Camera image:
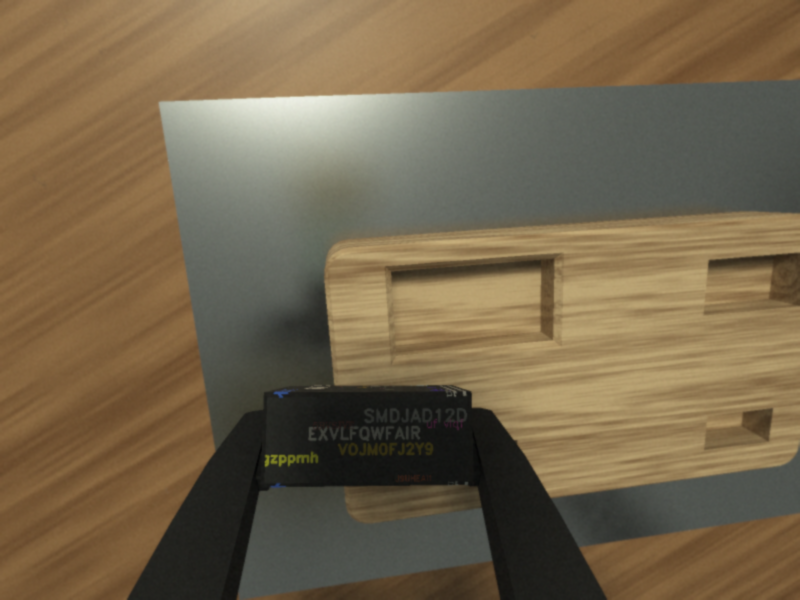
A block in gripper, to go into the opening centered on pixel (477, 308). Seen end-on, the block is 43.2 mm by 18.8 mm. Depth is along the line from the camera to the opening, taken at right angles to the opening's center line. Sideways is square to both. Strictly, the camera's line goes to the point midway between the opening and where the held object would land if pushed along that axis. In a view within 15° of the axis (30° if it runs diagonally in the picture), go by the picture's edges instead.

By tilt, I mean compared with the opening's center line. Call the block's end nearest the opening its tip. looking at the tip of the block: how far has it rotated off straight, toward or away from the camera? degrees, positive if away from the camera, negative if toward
+21°

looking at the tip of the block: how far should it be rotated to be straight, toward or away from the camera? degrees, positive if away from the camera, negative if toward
-21°

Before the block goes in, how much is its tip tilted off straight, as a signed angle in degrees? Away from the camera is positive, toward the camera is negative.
+21°

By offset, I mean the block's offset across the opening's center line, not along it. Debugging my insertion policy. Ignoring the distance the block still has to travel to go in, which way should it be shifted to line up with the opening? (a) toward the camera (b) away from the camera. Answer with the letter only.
a

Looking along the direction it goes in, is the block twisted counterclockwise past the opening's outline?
No.

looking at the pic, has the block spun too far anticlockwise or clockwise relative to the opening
clockwise

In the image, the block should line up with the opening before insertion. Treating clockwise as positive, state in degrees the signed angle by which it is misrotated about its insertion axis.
+5°

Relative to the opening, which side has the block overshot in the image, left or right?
Left

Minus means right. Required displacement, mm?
-41.6 mm
